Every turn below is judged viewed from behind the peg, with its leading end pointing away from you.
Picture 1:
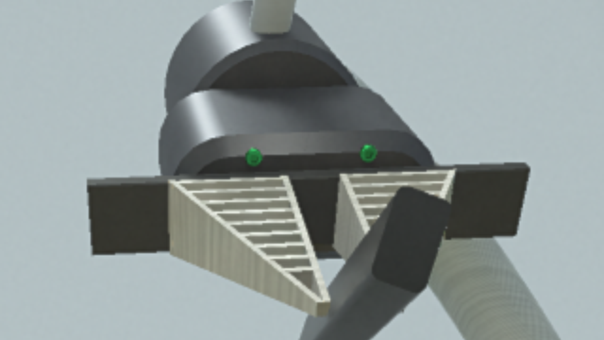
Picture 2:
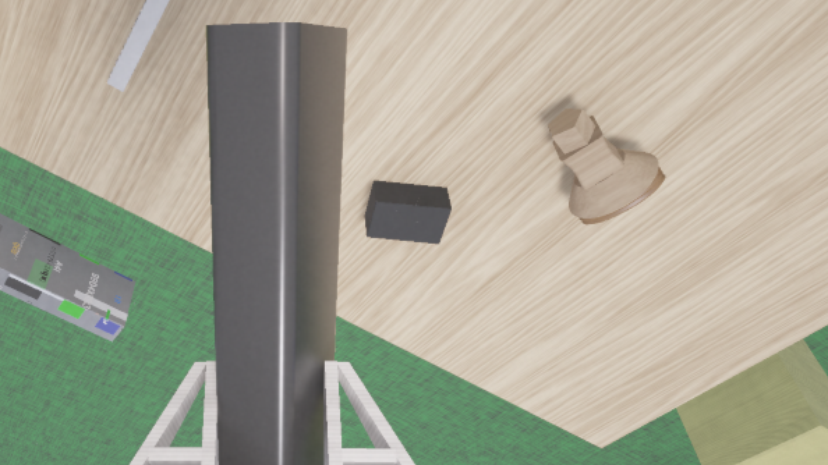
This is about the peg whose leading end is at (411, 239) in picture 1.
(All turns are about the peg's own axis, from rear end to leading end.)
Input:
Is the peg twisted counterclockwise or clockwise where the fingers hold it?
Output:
Counterclockwise
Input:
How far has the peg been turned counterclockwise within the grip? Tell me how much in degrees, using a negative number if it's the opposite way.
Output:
23
